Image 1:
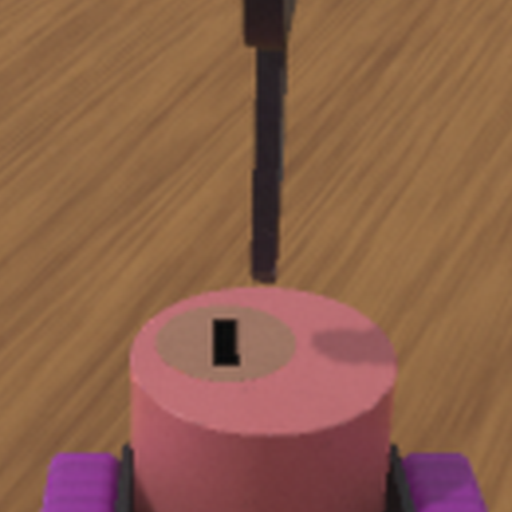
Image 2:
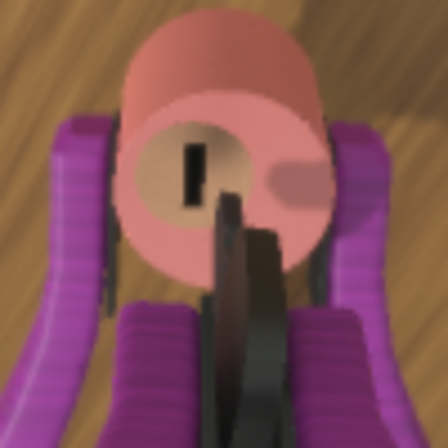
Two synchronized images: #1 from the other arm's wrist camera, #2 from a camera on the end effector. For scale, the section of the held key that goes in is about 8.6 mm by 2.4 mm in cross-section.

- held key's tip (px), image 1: [265, 276]
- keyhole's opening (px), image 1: [225, 342]
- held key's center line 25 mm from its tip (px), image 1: [273, 38]
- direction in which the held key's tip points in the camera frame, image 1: [0.00, 0.84, 0.55]
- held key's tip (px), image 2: [227, 201]
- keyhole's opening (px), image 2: [194, 176]
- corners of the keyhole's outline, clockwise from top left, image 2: [184, 142], [206, 143], [203, 208], [182, 208]
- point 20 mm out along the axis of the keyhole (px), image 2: [194, 253]
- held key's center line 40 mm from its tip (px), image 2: [237, 390]
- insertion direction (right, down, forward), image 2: [0.01, -0.43, 0.90]
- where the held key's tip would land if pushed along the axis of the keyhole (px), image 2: [226, 173]
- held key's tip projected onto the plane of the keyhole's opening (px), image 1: [263, 339]

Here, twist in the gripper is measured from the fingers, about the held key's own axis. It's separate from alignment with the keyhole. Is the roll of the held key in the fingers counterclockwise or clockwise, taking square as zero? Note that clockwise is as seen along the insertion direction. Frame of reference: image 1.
clockwise

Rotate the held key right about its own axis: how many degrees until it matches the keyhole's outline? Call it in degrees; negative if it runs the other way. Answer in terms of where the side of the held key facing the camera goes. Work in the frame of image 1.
8

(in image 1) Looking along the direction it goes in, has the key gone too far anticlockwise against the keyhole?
No
